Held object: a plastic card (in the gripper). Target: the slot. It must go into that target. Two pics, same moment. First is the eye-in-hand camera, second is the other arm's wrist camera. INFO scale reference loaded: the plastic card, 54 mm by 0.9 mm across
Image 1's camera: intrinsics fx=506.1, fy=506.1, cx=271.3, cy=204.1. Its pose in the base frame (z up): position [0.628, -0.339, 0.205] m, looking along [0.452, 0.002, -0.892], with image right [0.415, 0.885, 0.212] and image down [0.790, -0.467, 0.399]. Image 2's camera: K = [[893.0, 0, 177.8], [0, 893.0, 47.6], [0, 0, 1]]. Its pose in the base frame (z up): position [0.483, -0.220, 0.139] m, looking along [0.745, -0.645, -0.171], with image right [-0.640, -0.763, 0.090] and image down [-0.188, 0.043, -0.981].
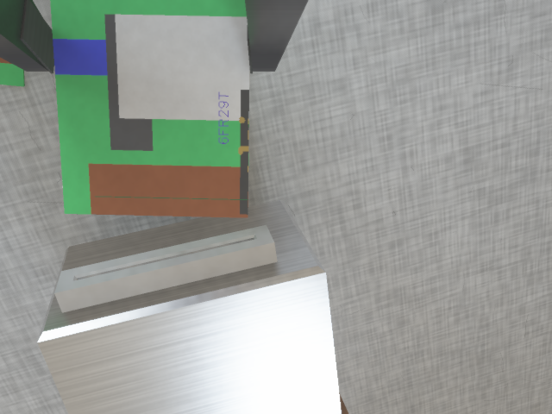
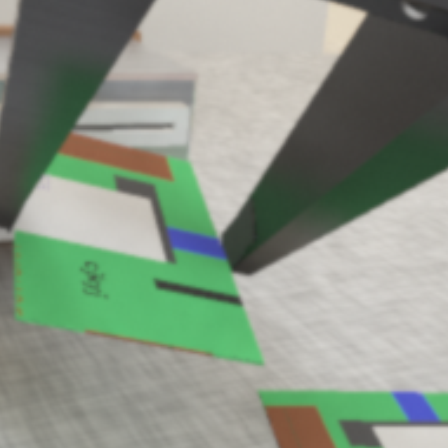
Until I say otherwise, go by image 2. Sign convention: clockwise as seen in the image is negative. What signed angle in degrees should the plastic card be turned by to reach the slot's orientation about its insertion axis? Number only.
12
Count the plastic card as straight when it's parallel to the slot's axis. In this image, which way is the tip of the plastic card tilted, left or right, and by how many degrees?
Right, 13 degrees
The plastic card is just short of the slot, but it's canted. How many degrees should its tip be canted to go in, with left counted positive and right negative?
+13°
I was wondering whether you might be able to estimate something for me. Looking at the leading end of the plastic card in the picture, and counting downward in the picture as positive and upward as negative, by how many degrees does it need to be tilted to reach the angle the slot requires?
+10°
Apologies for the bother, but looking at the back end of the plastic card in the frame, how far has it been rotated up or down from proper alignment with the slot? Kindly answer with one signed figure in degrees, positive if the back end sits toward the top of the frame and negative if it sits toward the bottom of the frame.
-10°
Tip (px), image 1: (156, 215)
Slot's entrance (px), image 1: (167, 256)
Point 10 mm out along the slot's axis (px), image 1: (159, 228)
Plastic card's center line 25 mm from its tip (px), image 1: (154, 130)
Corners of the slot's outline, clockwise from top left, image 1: (78, 275), (251, 236), (252, 238), (77, 278)
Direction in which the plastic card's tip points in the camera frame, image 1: [-0.02, 0.98, 0.21]
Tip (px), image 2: (104, 141)
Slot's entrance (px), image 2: (90, 128)
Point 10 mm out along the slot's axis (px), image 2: (100, 137)
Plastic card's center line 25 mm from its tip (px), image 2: (113, 186)
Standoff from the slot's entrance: 14 mm
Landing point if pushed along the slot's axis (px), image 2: (90, 128)
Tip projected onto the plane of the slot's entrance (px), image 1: (167, 256)
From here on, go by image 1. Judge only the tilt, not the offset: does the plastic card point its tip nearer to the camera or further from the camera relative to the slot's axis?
Nearer
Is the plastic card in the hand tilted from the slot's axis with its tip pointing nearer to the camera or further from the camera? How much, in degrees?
11° nearer
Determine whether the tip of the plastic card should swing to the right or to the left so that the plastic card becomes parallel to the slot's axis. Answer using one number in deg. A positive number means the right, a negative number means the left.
+13
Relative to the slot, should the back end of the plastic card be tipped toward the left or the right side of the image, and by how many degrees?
Toward the left side, 13 degrees
